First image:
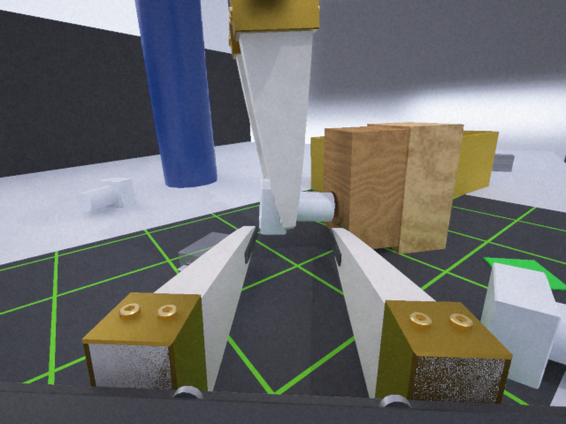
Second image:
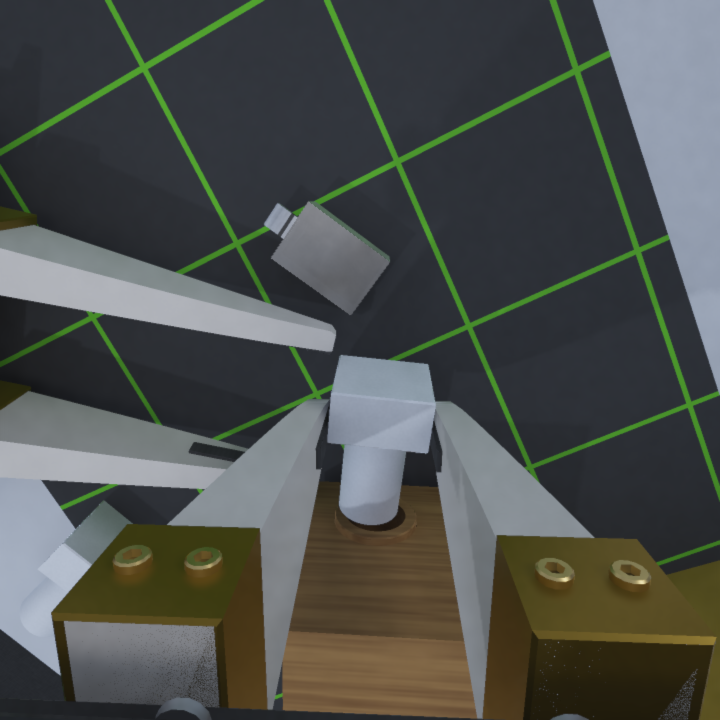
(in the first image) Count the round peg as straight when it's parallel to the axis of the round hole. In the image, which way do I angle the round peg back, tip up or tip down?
Tip up

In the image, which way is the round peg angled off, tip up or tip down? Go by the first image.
Tip down

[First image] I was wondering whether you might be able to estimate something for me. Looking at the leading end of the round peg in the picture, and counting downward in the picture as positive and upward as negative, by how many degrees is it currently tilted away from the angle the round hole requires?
+7°

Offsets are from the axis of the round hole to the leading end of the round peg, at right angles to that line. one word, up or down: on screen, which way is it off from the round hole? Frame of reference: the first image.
down

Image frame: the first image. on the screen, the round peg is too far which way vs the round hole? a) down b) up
a

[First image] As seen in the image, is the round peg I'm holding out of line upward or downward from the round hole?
downward

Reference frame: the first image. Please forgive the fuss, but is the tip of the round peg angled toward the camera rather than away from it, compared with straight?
Yes

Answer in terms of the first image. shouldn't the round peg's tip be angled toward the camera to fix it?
no

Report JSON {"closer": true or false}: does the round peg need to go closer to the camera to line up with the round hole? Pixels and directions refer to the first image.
{"closer": false}

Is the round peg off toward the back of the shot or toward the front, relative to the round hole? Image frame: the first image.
Toward the front

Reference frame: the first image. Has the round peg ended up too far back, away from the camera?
No
